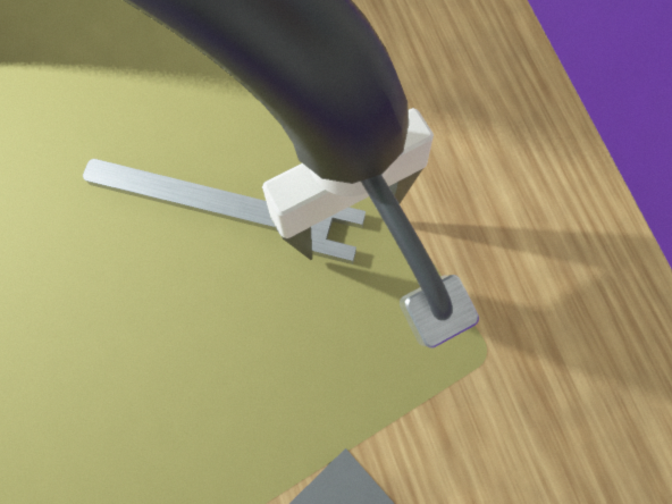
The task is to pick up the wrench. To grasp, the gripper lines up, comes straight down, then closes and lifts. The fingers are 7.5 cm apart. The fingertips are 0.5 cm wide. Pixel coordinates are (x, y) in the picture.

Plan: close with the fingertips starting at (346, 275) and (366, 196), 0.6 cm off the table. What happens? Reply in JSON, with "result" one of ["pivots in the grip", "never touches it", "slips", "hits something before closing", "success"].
{"result": "pivots in the grip"}
